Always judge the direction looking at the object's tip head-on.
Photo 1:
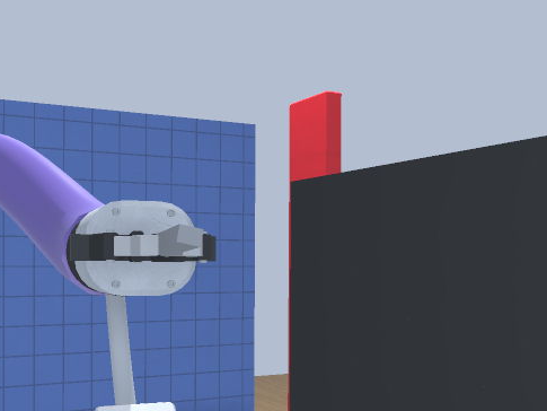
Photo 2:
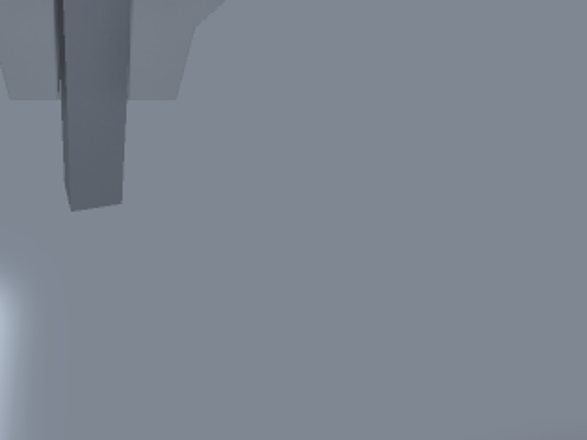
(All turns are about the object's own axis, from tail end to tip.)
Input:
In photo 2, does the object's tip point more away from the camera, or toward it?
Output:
away
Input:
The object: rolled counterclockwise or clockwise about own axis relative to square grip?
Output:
clockwise
